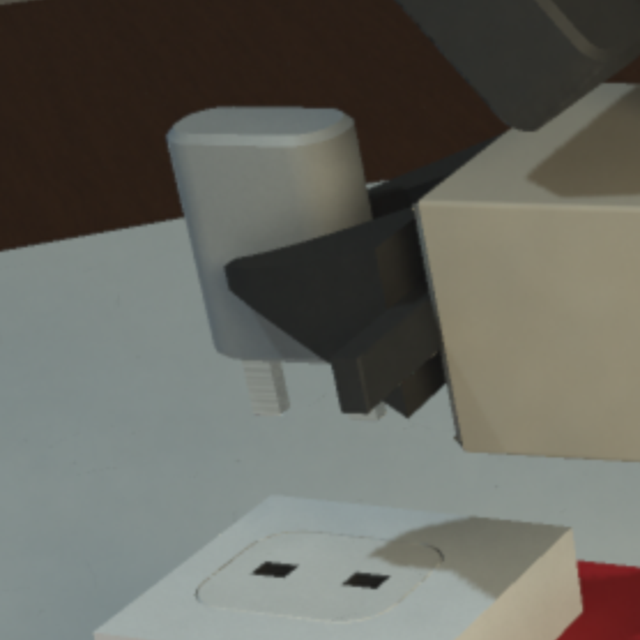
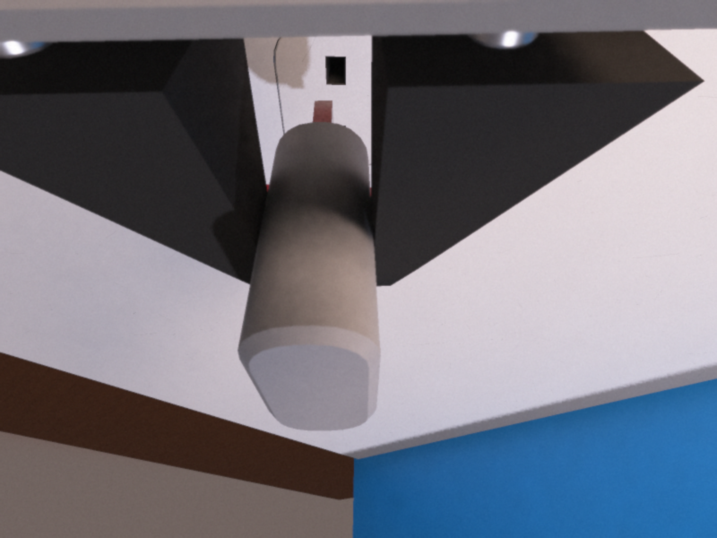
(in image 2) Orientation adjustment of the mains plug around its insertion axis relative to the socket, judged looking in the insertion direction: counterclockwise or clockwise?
clockwise
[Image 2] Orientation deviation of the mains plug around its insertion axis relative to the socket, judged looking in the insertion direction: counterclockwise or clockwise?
counterclockwise
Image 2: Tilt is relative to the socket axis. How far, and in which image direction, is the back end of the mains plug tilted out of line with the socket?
2° to the right
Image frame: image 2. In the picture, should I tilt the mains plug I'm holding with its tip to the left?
No
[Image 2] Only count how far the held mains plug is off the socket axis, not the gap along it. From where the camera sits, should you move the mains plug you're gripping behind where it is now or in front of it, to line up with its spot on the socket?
Behind
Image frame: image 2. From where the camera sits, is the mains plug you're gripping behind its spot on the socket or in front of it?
In front
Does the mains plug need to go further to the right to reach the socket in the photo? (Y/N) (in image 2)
Y
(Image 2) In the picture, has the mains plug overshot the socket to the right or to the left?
It has overshot to the left.
